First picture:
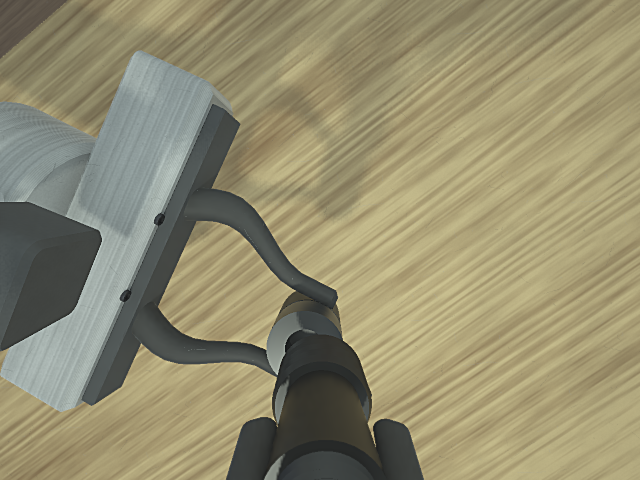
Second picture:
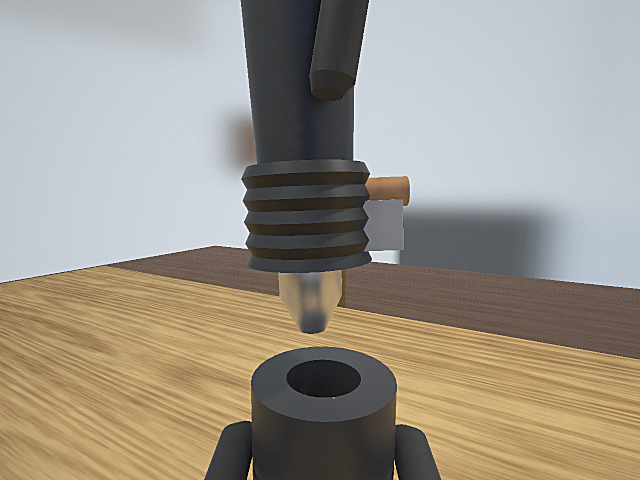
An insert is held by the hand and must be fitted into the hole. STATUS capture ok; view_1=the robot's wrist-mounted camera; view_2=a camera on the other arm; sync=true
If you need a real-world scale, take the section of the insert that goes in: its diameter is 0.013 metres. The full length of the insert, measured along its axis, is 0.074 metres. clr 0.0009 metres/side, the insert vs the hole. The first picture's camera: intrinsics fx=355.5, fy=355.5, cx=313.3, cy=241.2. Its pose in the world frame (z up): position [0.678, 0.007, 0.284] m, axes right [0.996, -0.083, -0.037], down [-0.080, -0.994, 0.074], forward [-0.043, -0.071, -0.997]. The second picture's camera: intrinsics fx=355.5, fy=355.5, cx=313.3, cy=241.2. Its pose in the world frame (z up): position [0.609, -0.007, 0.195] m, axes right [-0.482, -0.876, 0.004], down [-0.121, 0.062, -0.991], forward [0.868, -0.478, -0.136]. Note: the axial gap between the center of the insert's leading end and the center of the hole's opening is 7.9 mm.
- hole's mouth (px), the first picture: (305, 349)
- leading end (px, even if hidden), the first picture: (320, 358)
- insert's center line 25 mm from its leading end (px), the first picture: (321, 392)
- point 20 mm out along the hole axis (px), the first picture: (301, 373)
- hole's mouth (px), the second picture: (323, 376)
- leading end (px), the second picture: (312, 328)
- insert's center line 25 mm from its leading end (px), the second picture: (307, 209)
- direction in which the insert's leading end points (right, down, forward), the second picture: [0.04, 0.99, 0.12]
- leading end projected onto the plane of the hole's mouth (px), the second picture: (312, 364)
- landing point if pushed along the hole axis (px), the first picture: (320, 349)

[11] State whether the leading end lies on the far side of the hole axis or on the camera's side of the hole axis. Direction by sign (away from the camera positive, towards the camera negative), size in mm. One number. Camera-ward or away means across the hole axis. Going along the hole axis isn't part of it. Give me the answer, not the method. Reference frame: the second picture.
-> 5

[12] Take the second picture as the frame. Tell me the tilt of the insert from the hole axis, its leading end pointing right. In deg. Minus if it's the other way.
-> 3

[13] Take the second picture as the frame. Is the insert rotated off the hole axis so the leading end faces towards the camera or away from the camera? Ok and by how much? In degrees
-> 0°

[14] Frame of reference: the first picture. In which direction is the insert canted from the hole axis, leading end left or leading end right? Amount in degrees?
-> 1° left
